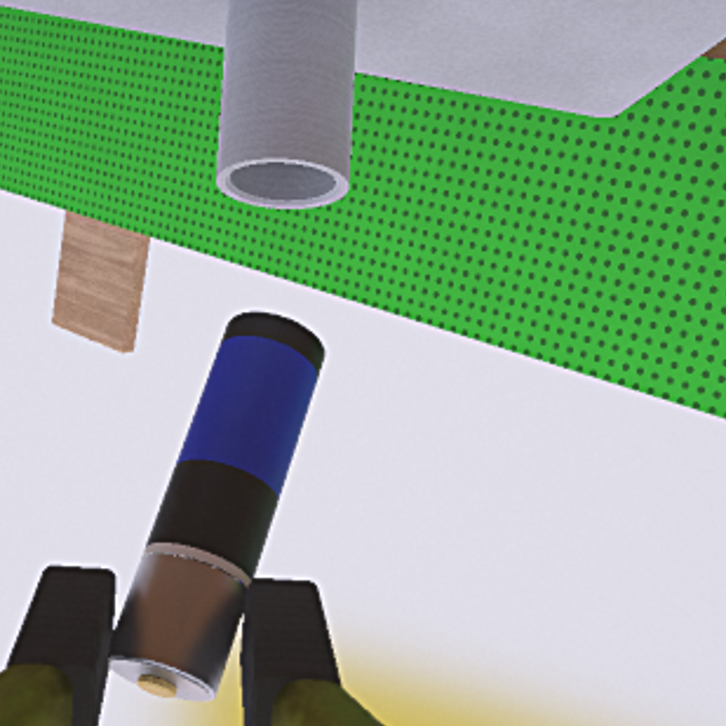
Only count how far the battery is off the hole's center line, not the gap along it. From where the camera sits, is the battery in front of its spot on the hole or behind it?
in front
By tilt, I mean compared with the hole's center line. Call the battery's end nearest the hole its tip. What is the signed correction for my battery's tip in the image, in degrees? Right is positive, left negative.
-14°
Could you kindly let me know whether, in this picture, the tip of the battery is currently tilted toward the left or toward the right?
The tip is tilted toward the right.
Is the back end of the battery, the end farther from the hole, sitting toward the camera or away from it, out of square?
Toward the camera
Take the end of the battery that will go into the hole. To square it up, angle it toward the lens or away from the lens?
Toward the lens
